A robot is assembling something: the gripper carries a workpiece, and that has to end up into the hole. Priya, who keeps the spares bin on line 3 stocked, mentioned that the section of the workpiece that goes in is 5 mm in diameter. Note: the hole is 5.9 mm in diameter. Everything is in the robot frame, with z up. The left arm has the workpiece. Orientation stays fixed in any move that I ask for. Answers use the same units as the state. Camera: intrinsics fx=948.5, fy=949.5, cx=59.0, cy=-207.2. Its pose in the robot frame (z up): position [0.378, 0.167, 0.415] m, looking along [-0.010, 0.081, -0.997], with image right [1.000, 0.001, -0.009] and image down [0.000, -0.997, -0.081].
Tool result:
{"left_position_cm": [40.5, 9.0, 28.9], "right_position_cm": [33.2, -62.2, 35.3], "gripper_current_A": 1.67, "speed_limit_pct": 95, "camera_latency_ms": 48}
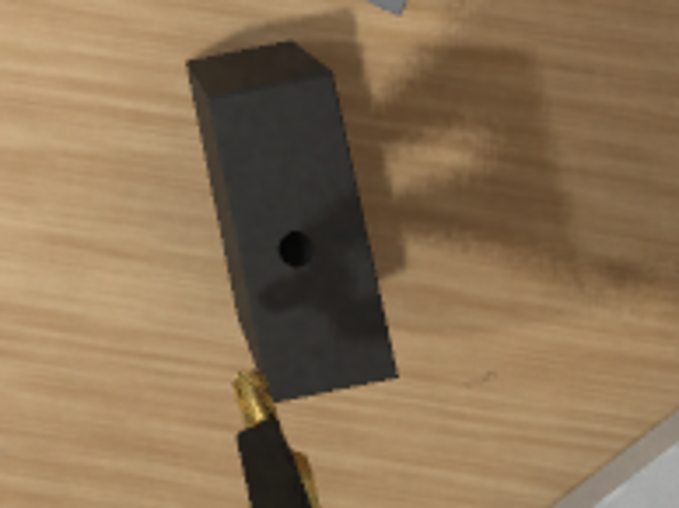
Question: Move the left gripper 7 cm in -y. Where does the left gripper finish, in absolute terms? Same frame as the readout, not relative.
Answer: [40.5, 2.0, 28.9]
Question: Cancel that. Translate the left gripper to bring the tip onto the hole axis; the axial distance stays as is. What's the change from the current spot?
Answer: [1.2, 1.2, 0.0]
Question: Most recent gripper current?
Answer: 1.67 A
